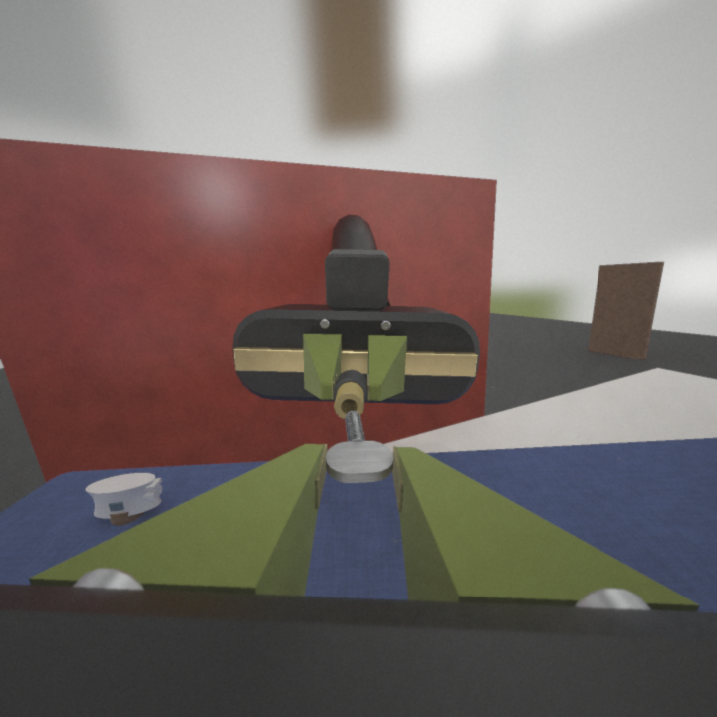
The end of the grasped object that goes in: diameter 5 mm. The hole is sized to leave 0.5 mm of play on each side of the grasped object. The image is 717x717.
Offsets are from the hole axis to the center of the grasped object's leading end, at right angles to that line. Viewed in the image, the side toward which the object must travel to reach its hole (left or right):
Left
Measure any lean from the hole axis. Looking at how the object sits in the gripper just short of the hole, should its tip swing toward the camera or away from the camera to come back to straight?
Its tip should swing 5° away from the camera.
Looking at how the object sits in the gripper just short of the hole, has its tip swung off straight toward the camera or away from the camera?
Its tip has swung 5° toward the camera.
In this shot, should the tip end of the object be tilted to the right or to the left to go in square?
It should be tilted to the right.
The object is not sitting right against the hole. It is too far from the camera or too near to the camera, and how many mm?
Too near to the camera, by 1.7 mm.
